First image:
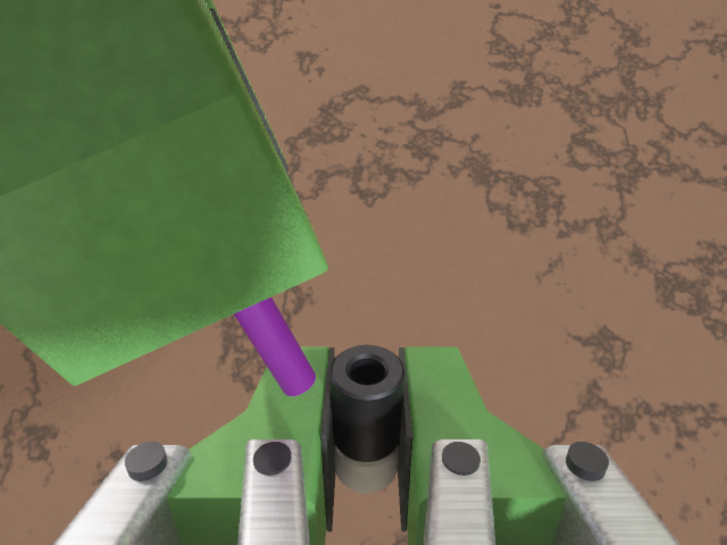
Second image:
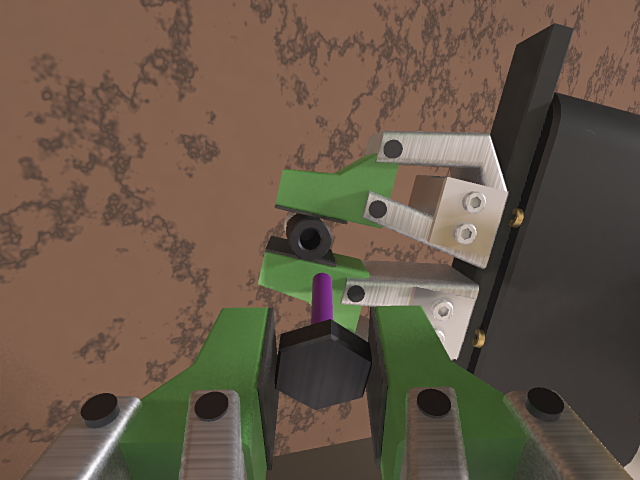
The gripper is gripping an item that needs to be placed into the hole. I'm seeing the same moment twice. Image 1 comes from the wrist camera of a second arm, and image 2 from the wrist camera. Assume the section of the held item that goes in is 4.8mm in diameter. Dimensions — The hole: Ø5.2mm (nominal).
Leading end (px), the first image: [299, 382]
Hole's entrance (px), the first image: [367, 368]
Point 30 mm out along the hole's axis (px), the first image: [369, 171]
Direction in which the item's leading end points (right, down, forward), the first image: [0.34, 0.79, 0.51]
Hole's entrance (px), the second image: [310, 239]
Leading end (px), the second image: [322, 280]
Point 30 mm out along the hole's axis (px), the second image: [328, 270]
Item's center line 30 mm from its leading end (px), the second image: [322, 373]
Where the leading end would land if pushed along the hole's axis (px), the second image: [320, 278]
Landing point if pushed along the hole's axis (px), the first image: [300, 394]
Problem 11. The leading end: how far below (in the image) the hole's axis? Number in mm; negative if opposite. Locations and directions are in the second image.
10
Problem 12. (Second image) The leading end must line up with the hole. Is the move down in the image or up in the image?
Up
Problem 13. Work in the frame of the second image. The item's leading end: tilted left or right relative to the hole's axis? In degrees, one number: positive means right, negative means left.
7
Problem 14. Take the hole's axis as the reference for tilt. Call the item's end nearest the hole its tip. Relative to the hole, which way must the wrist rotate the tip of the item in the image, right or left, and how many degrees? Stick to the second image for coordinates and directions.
Left, 7 degrees
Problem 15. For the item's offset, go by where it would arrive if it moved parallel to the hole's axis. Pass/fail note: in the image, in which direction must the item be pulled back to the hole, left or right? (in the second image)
Left
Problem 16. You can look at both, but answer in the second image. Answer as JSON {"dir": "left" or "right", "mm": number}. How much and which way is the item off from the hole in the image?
{"dir": "right", "mm": 3}
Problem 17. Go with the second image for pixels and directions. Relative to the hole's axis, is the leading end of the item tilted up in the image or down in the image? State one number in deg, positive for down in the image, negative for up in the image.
-19
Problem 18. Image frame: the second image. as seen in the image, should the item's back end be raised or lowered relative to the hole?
it should be raised.
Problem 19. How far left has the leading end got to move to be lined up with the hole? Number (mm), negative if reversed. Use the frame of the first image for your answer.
-9
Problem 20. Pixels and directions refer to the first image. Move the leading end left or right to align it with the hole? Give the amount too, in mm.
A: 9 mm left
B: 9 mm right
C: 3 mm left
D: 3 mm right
B
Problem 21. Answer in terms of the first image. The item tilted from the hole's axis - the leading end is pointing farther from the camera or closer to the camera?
Closer
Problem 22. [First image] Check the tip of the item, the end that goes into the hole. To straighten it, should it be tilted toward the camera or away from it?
Away from it
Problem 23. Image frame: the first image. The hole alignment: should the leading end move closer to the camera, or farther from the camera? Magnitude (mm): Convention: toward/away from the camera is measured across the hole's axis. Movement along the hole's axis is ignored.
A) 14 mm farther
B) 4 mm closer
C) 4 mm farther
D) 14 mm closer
C
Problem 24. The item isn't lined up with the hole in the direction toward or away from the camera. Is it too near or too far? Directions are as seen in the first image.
Too near
